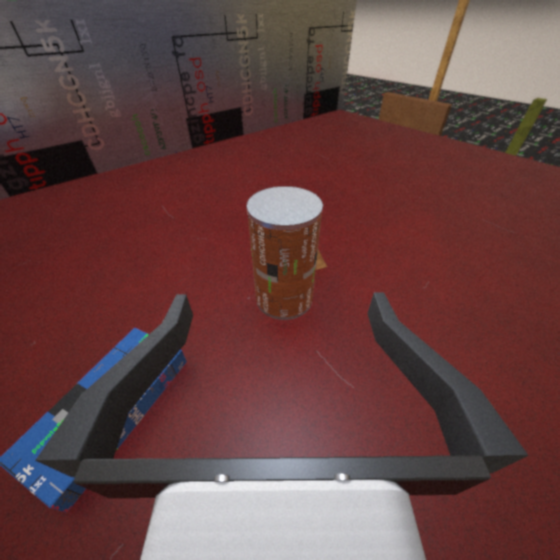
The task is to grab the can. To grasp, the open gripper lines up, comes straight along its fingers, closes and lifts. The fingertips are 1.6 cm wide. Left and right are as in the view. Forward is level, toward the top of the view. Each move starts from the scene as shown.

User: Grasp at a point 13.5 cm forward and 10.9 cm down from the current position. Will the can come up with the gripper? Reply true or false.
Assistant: true

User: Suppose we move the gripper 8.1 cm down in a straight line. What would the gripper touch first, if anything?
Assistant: Nothing
